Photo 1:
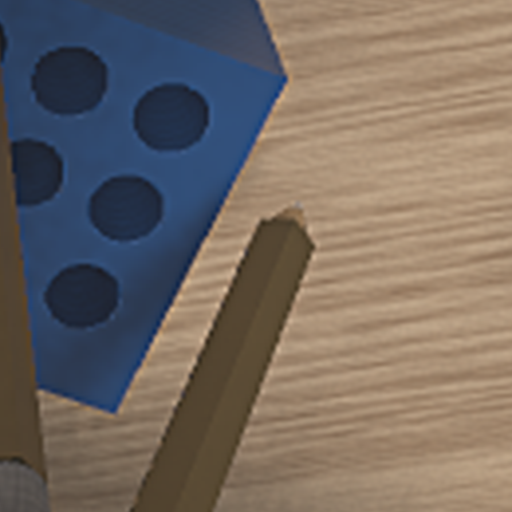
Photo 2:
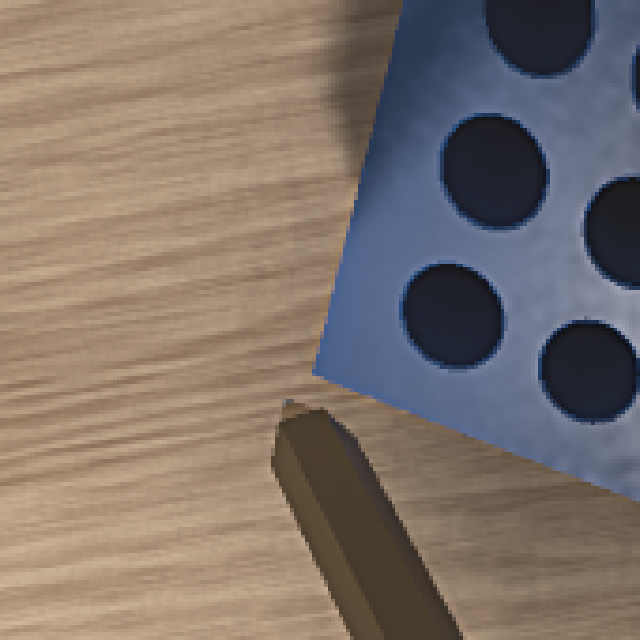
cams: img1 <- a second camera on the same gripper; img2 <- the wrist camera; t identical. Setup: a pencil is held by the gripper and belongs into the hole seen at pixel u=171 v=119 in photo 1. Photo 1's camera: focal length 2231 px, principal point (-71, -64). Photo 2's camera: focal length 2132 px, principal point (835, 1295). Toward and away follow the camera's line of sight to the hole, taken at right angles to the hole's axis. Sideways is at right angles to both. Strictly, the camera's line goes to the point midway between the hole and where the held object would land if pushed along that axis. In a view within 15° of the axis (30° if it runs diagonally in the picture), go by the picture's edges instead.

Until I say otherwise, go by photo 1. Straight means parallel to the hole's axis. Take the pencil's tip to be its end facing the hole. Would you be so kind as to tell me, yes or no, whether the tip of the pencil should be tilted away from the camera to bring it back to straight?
No
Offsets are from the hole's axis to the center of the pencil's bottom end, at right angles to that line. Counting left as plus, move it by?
10.7 mm
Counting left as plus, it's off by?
-10.7 mm
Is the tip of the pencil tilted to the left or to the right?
The tip is tilted to the right.
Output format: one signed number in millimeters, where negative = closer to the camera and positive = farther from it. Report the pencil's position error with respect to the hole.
3.8
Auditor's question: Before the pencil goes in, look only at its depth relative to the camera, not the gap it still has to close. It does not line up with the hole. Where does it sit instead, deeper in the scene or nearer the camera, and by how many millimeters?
Deeper in the scene, 3.8 mm
